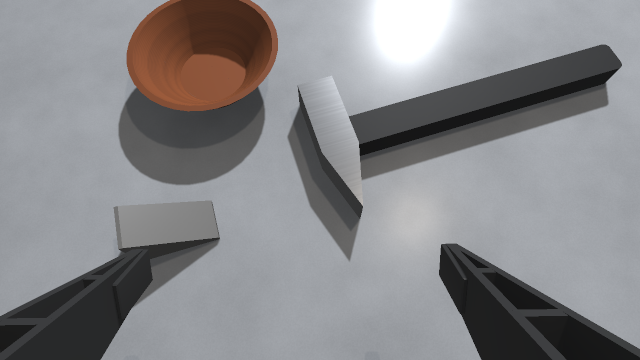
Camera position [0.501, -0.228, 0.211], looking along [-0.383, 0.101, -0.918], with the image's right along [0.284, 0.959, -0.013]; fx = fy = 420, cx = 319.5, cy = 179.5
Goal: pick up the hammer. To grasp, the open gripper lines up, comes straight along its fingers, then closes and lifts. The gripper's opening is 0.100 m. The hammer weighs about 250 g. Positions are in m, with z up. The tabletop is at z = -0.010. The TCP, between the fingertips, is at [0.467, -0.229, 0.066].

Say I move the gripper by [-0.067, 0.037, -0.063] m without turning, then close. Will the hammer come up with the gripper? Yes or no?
Yes

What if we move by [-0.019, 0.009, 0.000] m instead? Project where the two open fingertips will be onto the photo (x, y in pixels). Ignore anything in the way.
[168, 208] and [442, 203]

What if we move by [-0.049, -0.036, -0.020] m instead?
[68, 189] and [303, 185]

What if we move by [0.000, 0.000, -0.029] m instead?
[177, 279] and [422, 275]

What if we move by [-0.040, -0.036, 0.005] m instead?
[31, 185] and [307, 179]

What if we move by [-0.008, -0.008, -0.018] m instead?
[144, 260] and [399, 255]

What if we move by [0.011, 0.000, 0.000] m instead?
[155, 297] and [453, 291]

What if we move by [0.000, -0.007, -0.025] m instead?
[158, 282] and [408, 278]

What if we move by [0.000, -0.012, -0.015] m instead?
[135, 281] and [401, 276]
